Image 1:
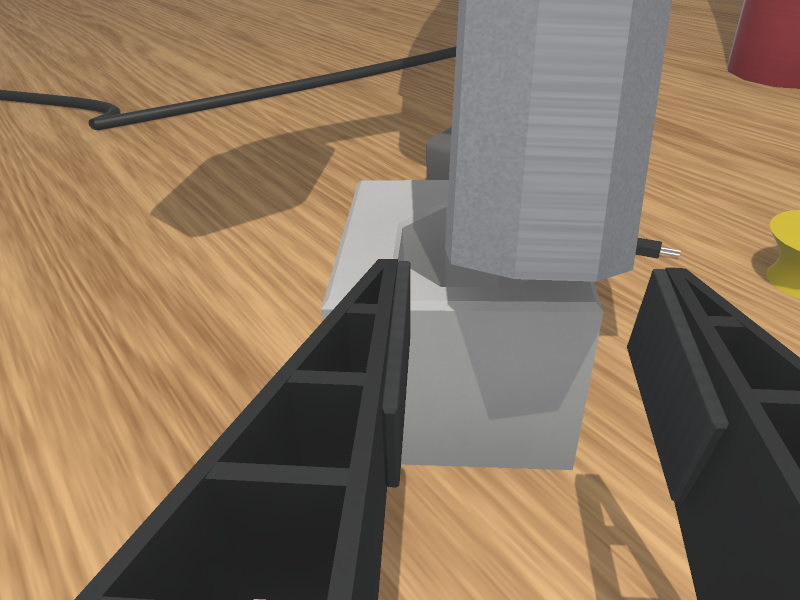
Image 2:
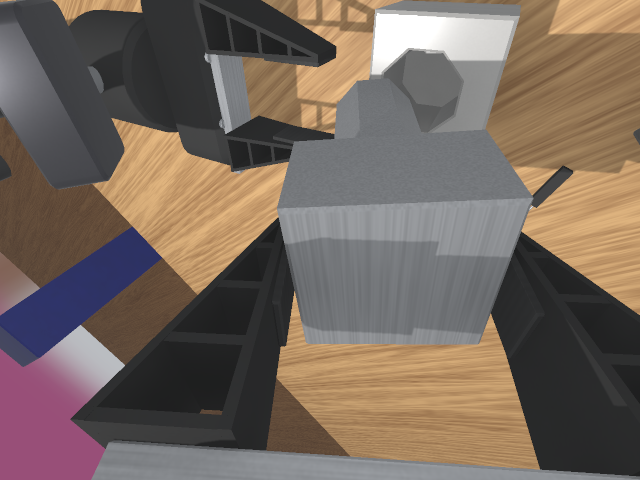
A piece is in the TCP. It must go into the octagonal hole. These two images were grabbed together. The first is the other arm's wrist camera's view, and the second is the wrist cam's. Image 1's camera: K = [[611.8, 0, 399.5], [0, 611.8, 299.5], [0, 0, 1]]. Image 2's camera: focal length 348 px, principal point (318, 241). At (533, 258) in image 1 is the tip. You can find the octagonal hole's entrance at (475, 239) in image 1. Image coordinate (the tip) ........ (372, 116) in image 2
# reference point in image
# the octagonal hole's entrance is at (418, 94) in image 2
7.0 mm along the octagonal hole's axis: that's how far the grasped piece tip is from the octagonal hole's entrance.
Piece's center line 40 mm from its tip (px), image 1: (555, 35)
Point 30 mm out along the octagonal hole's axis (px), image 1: (480, 108)
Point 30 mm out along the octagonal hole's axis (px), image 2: (401, 114)
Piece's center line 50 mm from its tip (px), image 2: (379, 169)
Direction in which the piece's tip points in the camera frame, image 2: [0.06, -0.66, 0.74]
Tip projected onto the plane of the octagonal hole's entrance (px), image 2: (376, 111)
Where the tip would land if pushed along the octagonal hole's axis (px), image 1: (531, 288)
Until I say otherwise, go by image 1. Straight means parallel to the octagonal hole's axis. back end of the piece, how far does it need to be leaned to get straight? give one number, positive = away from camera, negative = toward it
-21°
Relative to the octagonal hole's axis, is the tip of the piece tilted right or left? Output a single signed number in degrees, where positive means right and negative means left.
-1
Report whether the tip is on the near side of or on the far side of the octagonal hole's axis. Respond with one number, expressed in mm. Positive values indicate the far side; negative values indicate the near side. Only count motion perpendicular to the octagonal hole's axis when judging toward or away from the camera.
-17.4
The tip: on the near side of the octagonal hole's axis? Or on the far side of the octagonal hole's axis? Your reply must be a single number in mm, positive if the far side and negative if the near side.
-17.4
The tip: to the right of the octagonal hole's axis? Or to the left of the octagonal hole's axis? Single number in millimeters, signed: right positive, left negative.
12.1
